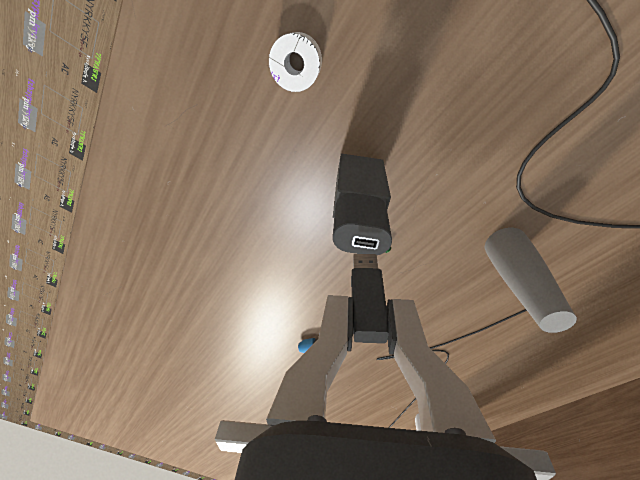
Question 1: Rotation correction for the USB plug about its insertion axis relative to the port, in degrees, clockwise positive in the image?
+7
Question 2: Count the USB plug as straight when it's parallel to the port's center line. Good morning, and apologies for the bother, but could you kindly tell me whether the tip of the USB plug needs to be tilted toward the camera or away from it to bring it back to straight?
Away
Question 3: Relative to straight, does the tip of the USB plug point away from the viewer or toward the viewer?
toward
